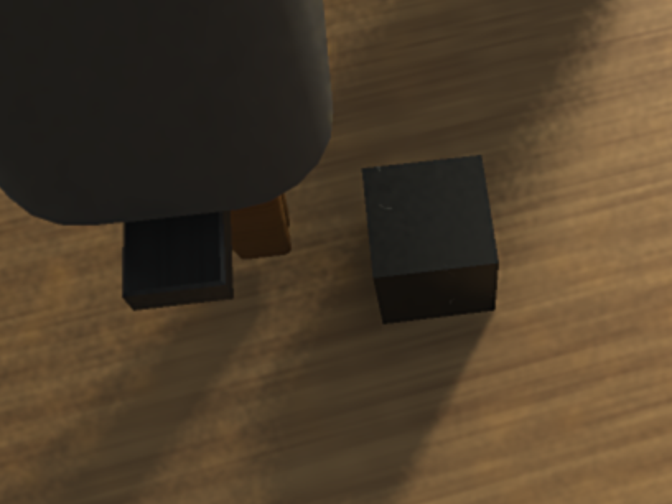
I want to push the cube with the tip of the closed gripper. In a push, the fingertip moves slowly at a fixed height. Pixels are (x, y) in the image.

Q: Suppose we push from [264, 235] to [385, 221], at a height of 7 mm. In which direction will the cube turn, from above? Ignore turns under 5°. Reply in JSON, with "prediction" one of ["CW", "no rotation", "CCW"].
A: {"prediction": "CW"}

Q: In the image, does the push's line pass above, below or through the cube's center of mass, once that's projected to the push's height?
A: Above it

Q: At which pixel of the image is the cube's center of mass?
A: [430, 242]

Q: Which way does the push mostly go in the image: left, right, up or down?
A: right
